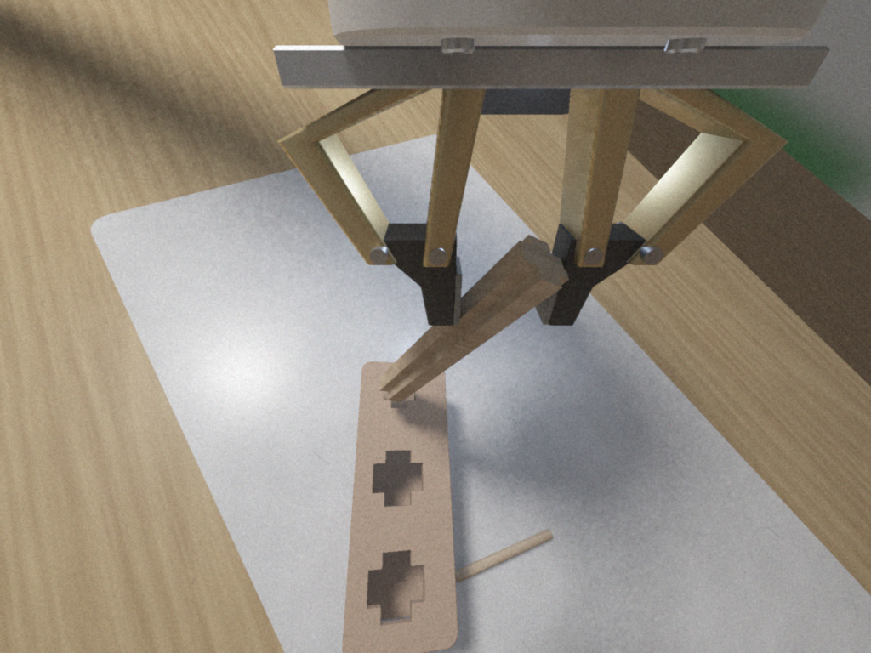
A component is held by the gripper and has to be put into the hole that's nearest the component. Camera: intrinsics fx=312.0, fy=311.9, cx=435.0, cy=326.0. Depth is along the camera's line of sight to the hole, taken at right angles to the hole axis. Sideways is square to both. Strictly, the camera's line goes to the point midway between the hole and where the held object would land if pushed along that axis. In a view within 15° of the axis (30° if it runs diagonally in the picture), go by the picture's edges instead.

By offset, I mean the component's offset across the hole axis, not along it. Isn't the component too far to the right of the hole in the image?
No
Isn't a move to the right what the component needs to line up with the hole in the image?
Yes
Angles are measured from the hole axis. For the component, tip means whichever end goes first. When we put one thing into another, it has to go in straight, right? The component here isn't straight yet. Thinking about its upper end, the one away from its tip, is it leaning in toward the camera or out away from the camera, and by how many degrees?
Out away from the camera, 11 degrees.
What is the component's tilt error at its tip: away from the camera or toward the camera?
The tip is off by 11° toward the camera.
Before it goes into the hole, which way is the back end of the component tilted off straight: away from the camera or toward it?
The back end is tilted 11° away from the camera.
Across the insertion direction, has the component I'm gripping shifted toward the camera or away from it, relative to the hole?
It has shifted toward the camera.
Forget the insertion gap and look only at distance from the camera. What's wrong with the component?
Too close to the camera.
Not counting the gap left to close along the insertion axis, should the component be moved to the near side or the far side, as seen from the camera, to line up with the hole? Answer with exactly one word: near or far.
far
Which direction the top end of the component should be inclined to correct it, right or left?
It should be inclined to the left.
